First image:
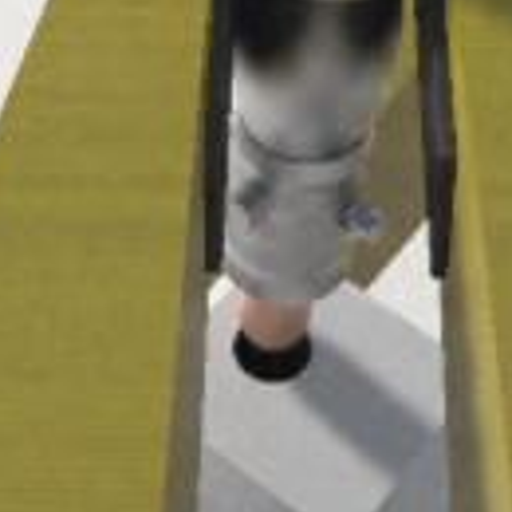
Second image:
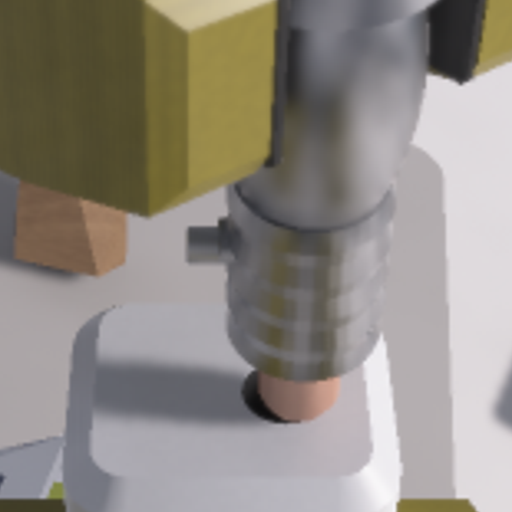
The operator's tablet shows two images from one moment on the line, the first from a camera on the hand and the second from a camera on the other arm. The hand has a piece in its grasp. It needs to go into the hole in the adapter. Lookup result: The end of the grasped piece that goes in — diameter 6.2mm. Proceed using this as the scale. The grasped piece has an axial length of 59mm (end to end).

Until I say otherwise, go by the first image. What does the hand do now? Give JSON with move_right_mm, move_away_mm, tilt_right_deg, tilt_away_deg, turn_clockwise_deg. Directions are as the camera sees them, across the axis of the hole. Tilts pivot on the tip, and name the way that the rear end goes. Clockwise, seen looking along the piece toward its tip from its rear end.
{"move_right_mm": 0.1, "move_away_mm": -1.5, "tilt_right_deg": -4, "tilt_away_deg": -4, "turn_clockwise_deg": 0}
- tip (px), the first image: (272, 328)
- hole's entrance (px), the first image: (272, 347)
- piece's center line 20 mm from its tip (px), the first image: (298, 151)
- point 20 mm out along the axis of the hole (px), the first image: (282, 184)
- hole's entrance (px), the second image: (284, 392)
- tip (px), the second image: (298, 398)
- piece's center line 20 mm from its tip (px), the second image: (309, 217)
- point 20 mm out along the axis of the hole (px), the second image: (296, 193)
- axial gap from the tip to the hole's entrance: 1 mm
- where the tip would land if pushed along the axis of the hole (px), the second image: (298, 403)
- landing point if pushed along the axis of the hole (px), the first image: (271, 331)
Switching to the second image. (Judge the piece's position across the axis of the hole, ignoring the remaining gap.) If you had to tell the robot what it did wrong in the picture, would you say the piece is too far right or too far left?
I'd say it's too far right.
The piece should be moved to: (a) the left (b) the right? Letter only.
a
